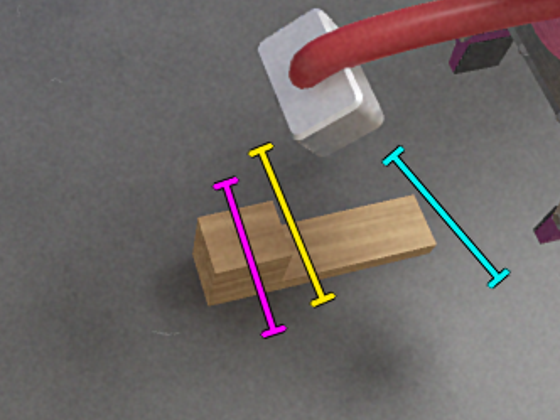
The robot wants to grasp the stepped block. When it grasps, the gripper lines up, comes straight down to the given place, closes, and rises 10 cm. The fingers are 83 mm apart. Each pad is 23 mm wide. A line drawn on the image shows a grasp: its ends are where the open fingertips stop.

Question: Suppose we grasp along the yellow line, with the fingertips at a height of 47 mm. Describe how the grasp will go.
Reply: The fingers miss it, and close on air.
